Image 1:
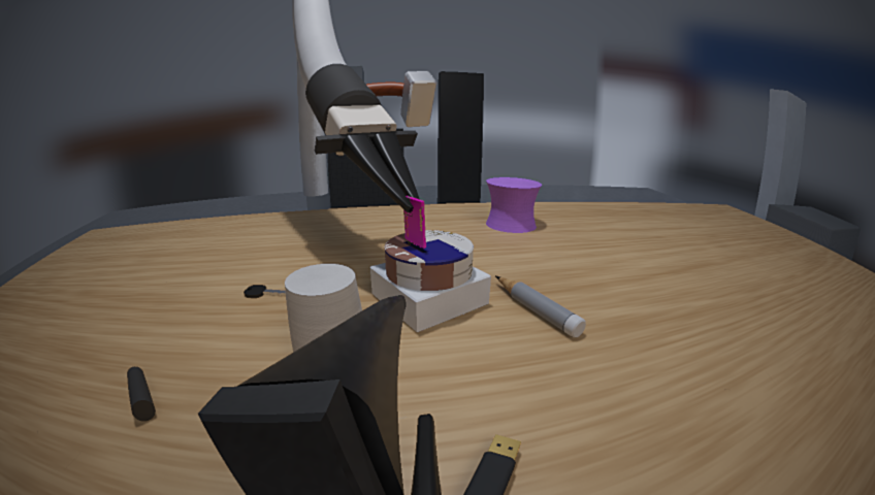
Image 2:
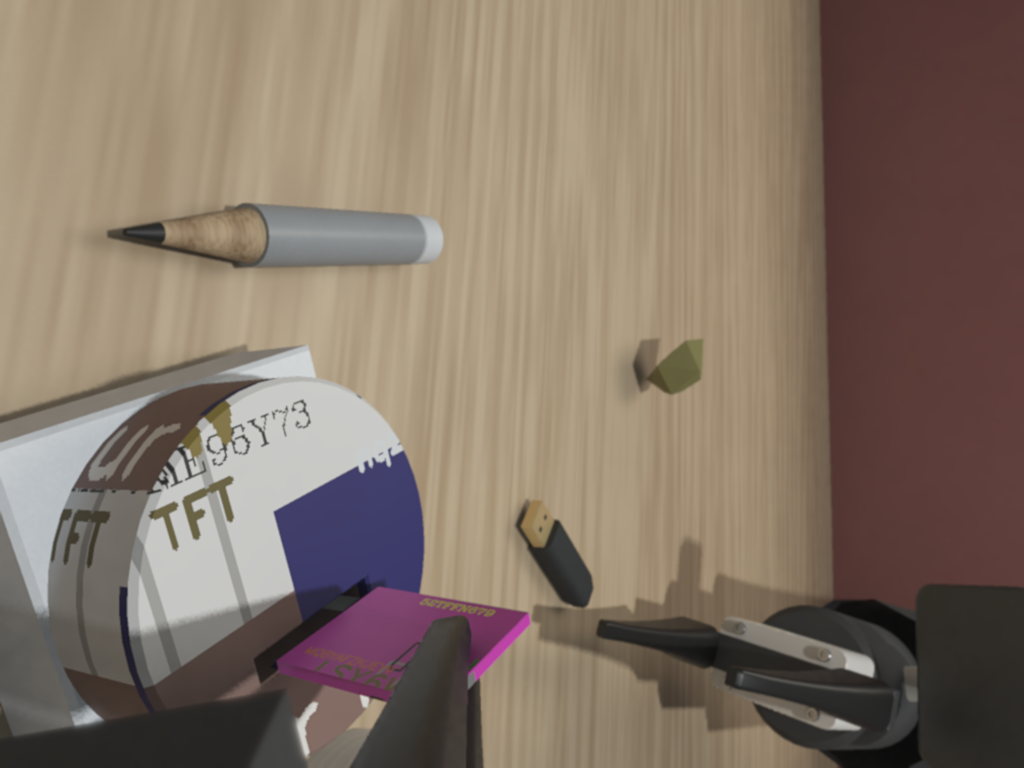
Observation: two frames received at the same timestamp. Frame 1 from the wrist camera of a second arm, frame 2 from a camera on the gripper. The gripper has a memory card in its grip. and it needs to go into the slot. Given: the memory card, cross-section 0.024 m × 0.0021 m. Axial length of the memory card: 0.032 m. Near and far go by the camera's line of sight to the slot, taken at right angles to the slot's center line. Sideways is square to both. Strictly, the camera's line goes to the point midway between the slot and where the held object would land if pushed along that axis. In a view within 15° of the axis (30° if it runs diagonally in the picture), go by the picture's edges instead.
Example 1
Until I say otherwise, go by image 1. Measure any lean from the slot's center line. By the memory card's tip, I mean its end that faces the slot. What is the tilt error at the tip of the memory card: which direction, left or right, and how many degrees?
Right, 2°
